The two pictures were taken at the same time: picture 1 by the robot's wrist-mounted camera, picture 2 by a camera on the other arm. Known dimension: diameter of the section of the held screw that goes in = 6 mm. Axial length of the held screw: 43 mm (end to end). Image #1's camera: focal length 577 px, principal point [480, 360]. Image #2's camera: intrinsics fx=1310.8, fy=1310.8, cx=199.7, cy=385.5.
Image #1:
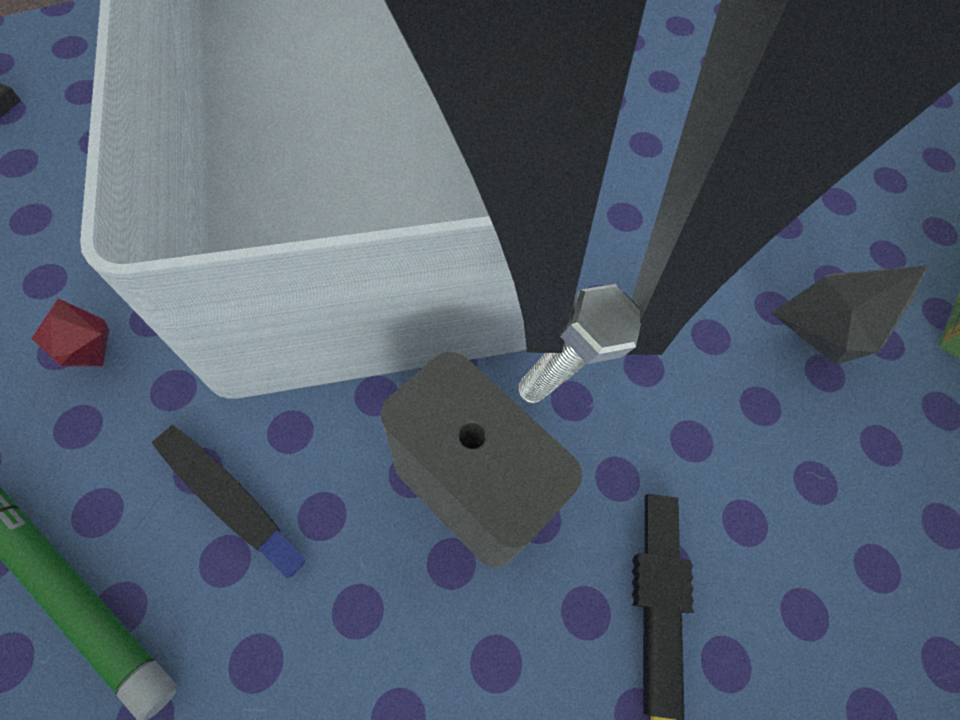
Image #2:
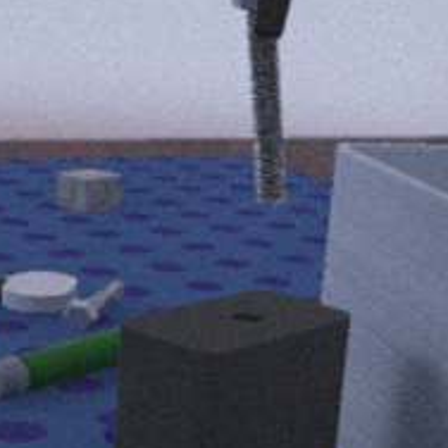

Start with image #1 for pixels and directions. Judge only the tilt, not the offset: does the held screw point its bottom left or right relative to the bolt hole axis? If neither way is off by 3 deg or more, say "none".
Left

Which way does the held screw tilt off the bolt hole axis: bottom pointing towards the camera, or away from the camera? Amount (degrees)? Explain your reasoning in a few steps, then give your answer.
Bottom at [532, 389]
30 mm back along its center line: [579, 344]
If it were straight, that would be at [559, 318]
The difference has a component of 19.0 px towards the camera
At about 5.55 px/mm, that's 19.0 / 5.55 = 3.4 mm
Its back end leans asin(3.4 / 30) = 7° that way, so its bottom points away from the camera
=> 7 deg away

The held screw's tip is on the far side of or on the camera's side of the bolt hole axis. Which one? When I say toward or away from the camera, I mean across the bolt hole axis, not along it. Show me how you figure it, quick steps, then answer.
Image #1: bottom at [532, 389], bolt hole at [472, 435]
Image #2: bottom at [271, 200], bolt hole at [247, 316]
Let g be the gap along the axis, d the offset away from image #1's camera, and s the offset to the right in image #1
s ≈ 10.1 mm
In image #1 it looks 11.3 mm out along the axis: 0.3 g + 0.95 d - 0.11 s = 11.3
In image #2 it looks 22.6 mm out along the axis: 0.96 g - 0.05 d - 0.26 s = 22.6
Solving: g = 26.5 mm, d = 4.7 mm
=> Far side

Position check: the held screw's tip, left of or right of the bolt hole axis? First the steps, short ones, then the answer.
Bottom at [532, 389], bolt hole at [472, 435]
Gap along the axis ≈ 26.5 mm
Pushed straight in, it lands at [516, 429]
Its miss has a component of 41.1 px right
Scale that way ≈ 4.08 px/mm
Offset = 41.1 / 4.08 = 10.1 mm
=> Right
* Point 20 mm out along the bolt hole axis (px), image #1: [477, 406]
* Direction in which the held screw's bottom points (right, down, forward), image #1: [-0.16, 0.28, 0.95]
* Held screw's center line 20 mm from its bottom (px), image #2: [265, 97]
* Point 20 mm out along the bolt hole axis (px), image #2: [255, 221]
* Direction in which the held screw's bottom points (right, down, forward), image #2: [0.07, 0.91, 0.42]
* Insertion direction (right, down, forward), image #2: [-0.07, 0.94, 0.32]
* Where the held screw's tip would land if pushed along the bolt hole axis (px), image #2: [260, 331]

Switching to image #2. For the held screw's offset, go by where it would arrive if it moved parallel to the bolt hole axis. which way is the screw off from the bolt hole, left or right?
right

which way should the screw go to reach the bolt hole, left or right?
left

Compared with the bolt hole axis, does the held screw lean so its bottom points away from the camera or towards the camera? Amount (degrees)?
7 deg away

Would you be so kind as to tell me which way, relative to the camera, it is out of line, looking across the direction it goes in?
Toward the camera

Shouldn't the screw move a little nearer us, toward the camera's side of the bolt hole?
No
